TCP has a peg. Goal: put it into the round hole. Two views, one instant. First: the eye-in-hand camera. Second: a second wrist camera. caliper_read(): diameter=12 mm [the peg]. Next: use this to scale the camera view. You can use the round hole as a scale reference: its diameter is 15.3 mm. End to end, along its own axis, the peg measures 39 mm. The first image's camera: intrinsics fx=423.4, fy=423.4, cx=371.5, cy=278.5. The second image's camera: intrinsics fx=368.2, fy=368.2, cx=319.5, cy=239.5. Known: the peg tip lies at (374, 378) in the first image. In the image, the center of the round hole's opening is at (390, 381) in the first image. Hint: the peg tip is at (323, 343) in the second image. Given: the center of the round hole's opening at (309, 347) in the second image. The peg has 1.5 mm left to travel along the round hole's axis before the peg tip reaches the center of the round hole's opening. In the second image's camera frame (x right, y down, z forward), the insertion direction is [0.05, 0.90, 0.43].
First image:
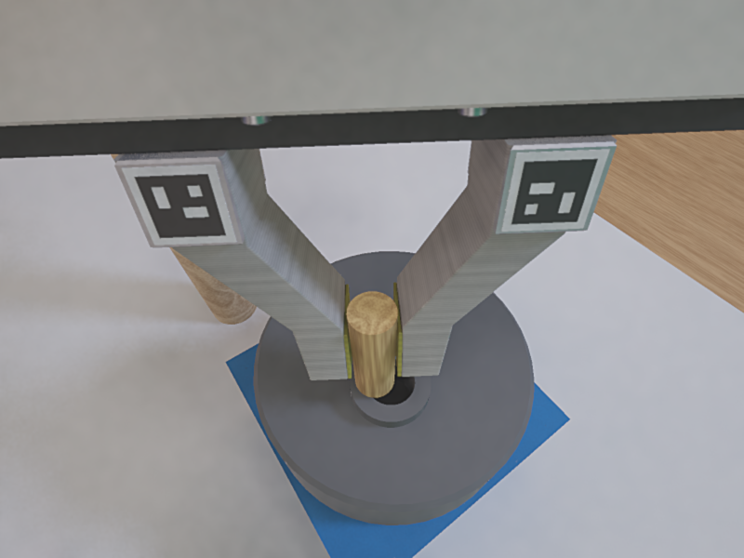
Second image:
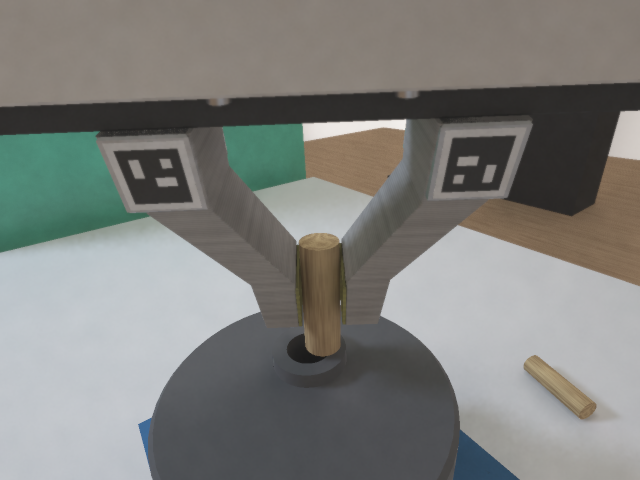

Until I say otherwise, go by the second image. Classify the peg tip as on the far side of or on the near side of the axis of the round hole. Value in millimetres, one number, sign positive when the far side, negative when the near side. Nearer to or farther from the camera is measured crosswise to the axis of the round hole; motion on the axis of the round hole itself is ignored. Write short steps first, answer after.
The second image: tip at (323, 343), round hole at (309, 347)
The first image: tip at (374, 378), round hole at (390, 381)
Let g be the gap along the axis, d the offset away from the second image's camera, and s the offset to the right in the second image
s ≈ 4.9 mm
In the second image it looks 0.7 mm out along the axis: 0.75 g + 0.66 d - 0.02 s = 0.7
In the first image it looks 0.3 mm out along the axis: 0.39 g - 0.91 d - 0.15 s = 0.3
Solving: g = 1.5 mm, d = -0.5 mm
Answer: -0.5
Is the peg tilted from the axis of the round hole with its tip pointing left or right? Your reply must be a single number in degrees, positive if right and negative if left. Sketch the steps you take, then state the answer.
Tip at (323, 343)
30 mm back along its center line: (320, 266)
If it were straight, that would be at (318, 266)
The difference has a component of 1.5 px right
At about 3.27 px/mm, that's 1.5 / 3.27 = 0.5 mm
Its upper end leans asin(0.5 / 30) = 1° that way, so its tip points left
Answer: -1
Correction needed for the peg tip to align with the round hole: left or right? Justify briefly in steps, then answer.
Tip at (323, 343), round hole at (309, 347)
Gap along the axis ≈ 1.5 mm
Pushed straight in, it lands at (323, 347)
Its miss has a component of 14.2 px right
Scale that way ≈ 2.92 px/mm
Offset = 14.2 / 2.92 = 4.9 mm
Answer: Left
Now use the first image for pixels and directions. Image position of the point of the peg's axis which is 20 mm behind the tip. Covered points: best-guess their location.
(373, 349)
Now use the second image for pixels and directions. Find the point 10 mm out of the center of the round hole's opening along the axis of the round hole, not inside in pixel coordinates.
(307, 323)
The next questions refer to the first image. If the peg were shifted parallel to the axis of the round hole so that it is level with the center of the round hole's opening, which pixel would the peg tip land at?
(374, 380)
